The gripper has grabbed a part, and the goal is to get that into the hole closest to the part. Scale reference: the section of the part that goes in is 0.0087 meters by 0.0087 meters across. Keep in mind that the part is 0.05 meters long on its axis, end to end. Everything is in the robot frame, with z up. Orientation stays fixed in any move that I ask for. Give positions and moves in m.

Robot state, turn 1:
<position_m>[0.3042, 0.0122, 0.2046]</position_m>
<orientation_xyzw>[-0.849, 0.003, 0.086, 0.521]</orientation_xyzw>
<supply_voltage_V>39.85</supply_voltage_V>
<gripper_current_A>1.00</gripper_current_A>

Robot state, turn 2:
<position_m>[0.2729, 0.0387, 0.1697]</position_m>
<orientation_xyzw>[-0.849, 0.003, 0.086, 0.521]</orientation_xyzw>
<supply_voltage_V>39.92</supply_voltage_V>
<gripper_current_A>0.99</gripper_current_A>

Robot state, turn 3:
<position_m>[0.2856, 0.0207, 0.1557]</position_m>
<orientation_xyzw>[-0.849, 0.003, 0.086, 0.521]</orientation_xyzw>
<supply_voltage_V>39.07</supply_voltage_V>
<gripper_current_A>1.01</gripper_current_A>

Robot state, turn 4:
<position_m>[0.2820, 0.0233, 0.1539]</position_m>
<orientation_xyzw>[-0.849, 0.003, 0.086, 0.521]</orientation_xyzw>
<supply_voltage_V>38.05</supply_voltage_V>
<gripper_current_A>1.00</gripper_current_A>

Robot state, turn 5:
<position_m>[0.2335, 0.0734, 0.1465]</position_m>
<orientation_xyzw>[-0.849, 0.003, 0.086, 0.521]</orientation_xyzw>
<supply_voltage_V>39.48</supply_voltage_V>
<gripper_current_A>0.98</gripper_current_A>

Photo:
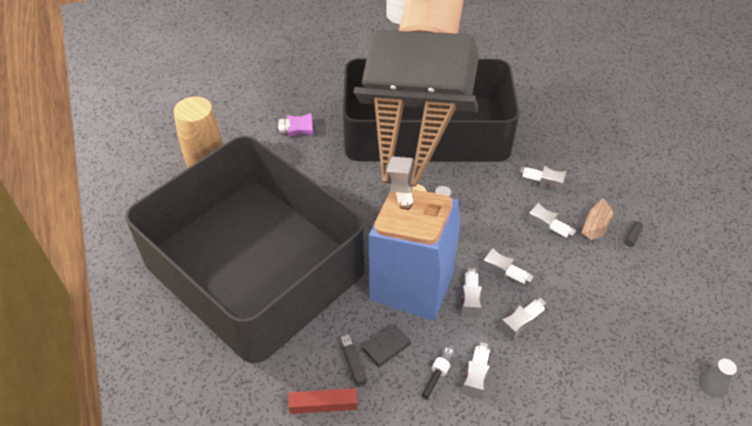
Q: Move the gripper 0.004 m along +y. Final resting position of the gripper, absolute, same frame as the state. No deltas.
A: [0.2335, 0.0774, 0.1465]
